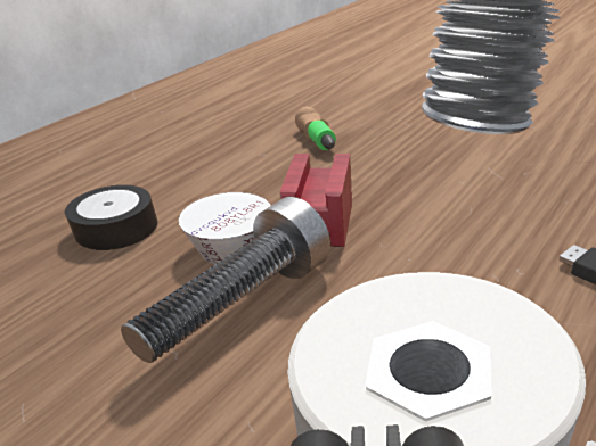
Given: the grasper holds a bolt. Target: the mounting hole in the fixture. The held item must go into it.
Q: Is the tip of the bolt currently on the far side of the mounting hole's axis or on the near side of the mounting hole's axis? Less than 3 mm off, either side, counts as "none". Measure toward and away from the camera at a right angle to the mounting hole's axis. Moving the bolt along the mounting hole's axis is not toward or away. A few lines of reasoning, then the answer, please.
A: Tip at [475, 118], mounting hole at [429, 365]
Gap along the axis ≈ 64.9 mm
Pushed straight in, it lands at [448, 378]
Its miss has a component of 11.2 px to the near side
Scale that way ≈ 2.75 px/mm
Offset = 11.2 / 2.75 = 4.1 mm
Final answer: near side

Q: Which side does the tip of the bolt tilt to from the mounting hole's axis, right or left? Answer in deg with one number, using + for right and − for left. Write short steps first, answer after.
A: Tip at [475, 118]
10 mm back along its center line: [488, 56]
If it were straight, that would be at [481, 57]
The difference has a component of 6.9 px right
At about 6.15 px/mm, that's 6.9 / 6.15 = 1.1 mm
Its top leans asin(1.1 / 10) = 6° that way, so its tip points left
Final answer: -6

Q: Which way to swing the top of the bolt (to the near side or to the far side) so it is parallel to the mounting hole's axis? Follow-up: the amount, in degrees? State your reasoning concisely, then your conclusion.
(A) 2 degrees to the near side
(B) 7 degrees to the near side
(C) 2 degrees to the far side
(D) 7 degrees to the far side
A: If it were straight, the bolt would be seen about 70° from end-on
It's seen about 77° from end-on
Its top leans 77 - 70 = 7° to the far side, so its tip points to the near side
Final answer: B

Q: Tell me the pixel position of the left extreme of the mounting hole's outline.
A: [388, 361]

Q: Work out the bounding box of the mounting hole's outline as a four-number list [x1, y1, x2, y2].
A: [388, 338, 470, 395]

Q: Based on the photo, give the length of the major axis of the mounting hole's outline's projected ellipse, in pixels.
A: 82 px

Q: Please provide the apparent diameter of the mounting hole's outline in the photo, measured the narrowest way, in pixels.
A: 56 px

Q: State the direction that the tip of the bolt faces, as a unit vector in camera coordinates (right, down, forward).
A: [-0.10, 0.81, 0.58]
